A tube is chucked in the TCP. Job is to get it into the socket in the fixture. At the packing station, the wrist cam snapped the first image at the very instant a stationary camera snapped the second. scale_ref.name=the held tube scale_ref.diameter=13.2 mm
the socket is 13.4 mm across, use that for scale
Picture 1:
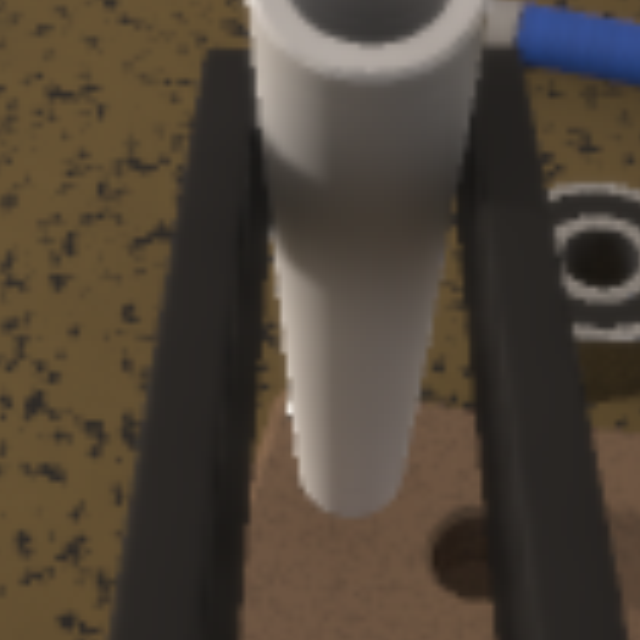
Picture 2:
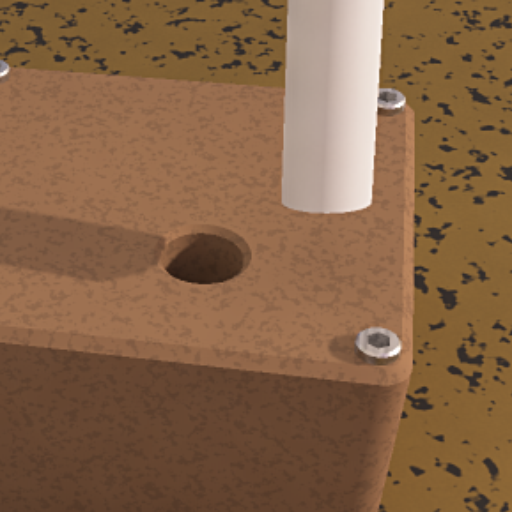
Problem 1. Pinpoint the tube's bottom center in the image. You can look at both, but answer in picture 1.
[351, 467]
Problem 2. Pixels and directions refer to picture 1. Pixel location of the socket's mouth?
[484, 553]
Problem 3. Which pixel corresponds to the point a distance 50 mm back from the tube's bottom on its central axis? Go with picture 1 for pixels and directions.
[355, 353]
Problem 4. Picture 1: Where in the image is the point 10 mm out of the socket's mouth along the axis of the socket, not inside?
[488, 514]
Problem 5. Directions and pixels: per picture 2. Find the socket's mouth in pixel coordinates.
[202, 253]
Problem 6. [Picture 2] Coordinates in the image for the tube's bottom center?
[326, 201]
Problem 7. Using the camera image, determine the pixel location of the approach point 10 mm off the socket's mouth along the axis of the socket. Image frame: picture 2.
[206, 202]
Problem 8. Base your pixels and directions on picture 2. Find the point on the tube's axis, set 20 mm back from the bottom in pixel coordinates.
[332, 66]
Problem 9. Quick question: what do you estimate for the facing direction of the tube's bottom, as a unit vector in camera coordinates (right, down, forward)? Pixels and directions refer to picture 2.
[0.06, 0.91, 0.42]
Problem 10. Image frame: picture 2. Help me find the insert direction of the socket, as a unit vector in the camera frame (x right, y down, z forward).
[0.05, 0.70, 0.71]
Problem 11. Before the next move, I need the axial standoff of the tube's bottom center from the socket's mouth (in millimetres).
13.5 mm
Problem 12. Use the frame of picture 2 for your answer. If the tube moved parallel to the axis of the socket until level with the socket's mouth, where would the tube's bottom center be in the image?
[314, 270]
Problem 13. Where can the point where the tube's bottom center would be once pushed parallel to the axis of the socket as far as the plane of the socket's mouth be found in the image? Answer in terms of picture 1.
[352, 521]
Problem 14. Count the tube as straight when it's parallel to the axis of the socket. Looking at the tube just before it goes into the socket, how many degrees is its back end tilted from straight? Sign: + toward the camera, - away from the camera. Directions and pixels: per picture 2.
-20°
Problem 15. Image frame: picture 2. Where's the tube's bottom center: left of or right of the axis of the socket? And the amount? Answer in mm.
right, 17.9 mm
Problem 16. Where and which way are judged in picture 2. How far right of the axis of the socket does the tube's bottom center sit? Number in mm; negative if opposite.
+17.9
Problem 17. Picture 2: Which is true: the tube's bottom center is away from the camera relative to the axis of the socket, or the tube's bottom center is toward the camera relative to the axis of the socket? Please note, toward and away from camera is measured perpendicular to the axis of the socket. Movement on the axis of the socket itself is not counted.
toward
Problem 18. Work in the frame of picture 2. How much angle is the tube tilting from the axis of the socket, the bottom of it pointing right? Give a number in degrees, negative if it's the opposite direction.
+5
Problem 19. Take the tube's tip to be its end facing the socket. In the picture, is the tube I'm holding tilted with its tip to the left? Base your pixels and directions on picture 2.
No
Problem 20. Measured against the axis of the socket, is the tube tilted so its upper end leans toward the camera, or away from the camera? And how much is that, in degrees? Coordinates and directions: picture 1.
toward, 21°
